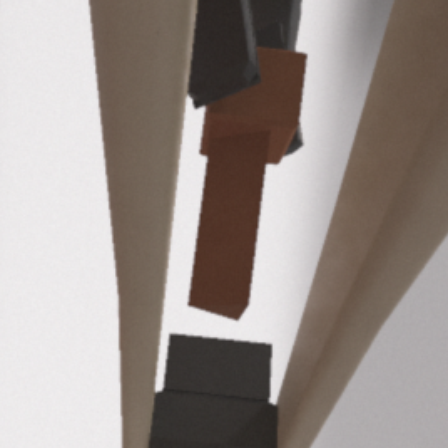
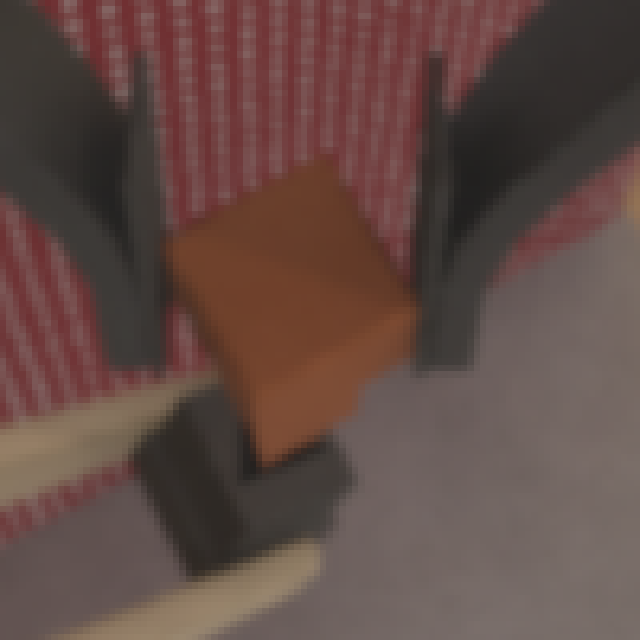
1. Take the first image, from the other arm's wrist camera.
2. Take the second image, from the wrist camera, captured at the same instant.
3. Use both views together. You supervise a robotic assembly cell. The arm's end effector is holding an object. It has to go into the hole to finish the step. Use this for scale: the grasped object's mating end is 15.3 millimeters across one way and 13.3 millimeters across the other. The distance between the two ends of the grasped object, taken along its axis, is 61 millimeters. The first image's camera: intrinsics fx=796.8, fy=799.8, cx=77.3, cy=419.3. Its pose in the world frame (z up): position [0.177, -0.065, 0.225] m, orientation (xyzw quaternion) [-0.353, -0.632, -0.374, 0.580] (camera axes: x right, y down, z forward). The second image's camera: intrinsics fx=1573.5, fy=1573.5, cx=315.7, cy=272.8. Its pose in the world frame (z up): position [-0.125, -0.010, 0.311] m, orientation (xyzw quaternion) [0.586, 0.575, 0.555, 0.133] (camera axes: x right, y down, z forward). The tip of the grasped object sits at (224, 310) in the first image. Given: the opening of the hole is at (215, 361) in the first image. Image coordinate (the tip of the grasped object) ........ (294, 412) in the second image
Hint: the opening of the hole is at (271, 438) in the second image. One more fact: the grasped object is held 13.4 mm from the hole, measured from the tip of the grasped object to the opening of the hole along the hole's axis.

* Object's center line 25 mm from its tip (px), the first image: (237, 209)
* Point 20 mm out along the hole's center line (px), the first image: (220, 291)
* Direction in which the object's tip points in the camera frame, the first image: [-0.14, 0.98, -0.12]
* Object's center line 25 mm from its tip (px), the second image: (293, 365)
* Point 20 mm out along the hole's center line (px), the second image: (313, 383)
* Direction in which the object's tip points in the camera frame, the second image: [0.00, 0.32, 0.95]
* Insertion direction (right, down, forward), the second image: [-0.31, 0.47, 0.83]
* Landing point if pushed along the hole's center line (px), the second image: (267, 448)
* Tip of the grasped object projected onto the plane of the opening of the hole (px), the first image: (221, 359)

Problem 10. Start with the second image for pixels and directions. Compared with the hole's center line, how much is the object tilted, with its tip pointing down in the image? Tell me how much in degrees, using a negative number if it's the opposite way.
-11

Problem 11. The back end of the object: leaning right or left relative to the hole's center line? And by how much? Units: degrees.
18 deg left

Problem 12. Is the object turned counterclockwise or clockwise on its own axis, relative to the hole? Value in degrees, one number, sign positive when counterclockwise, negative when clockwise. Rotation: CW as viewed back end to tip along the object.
+3

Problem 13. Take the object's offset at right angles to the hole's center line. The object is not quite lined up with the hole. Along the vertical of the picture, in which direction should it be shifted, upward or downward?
Upward

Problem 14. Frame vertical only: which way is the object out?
Toward the bottom
